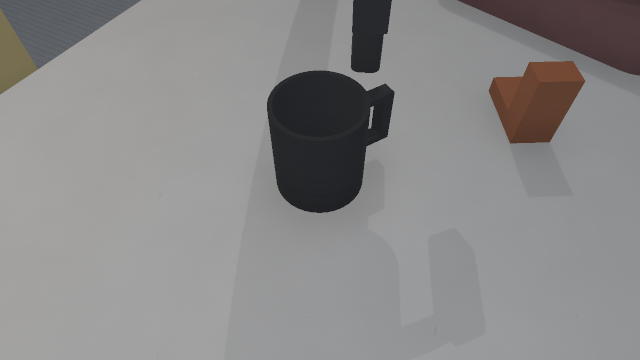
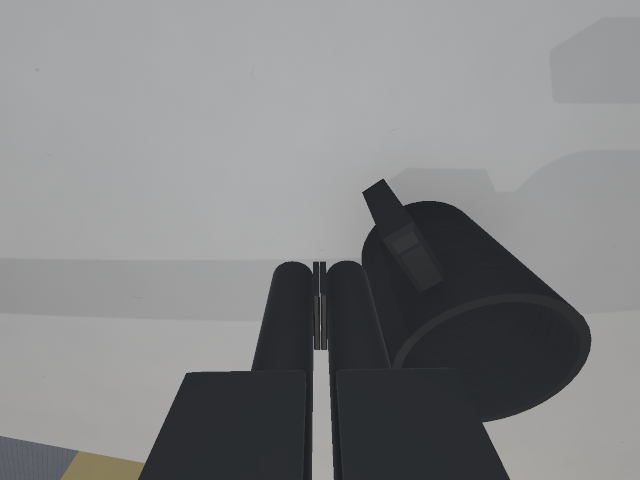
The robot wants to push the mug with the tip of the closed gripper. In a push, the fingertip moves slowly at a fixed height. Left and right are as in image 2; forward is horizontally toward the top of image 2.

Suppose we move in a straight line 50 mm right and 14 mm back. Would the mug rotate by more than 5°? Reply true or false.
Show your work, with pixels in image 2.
The push goes from (319, 288) to (453, 316).
In image 2, it goes mostly right.
The center of mass is at (434, 282). Projected to the push's height, it's at (469, 341).
The push's line passes above the center of mass.
Pushing right, above the center of mass, turns it clockwise.
Answer: true

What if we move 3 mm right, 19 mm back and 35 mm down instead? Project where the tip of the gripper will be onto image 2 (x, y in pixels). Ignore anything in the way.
(325, 273)

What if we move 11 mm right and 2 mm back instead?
(351, 292)

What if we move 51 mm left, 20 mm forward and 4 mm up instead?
(152, 245)

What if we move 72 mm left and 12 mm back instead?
(125, 316)

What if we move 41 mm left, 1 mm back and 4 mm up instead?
(199, 297)

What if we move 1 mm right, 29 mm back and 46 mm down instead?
(321, 277)

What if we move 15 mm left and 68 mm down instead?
(292, 212)

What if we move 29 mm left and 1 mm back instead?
(238, 291)
